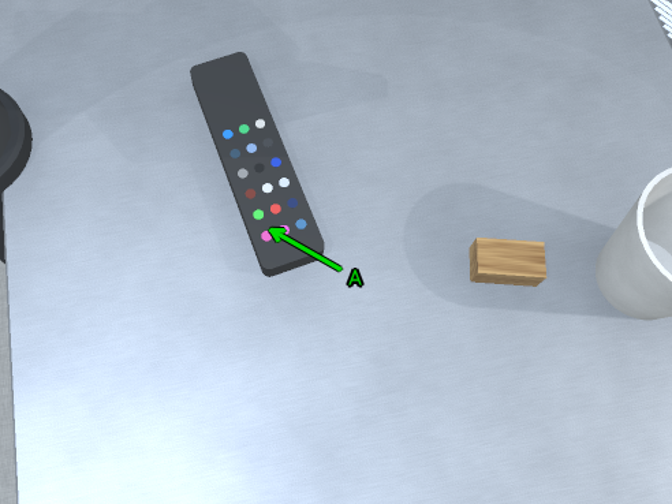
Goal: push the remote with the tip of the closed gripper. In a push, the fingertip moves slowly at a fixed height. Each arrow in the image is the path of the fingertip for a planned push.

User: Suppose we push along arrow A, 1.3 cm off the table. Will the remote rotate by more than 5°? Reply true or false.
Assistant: true
